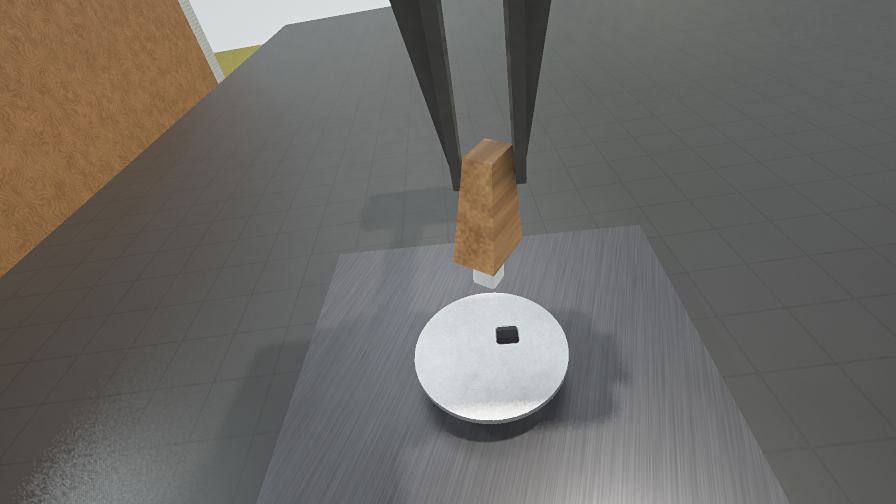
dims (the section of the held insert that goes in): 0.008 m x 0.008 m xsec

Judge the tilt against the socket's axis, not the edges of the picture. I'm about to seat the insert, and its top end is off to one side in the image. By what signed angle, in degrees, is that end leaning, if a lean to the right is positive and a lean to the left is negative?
4°
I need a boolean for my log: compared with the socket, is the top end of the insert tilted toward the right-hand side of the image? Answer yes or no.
yes
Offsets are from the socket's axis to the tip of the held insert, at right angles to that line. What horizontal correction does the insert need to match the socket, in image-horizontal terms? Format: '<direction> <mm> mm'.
right 4.4 mm
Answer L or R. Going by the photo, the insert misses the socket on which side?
L
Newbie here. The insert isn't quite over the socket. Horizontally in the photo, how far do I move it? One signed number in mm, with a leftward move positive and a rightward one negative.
-4.4 mm
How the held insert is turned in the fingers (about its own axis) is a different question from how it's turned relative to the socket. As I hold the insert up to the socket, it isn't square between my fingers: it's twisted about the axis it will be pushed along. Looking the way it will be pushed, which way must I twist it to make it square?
Counterclockwise
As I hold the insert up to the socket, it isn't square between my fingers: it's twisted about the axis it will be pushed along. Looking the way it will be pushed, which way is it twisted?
Clockwise
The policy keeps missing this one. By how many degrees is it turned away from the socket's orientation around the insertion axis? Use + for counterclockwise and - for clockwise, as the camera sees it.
-30°
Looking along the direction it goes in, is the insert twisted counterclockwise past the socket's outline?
No.
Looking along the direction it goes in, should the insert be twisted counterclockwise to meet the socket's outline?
Yes.
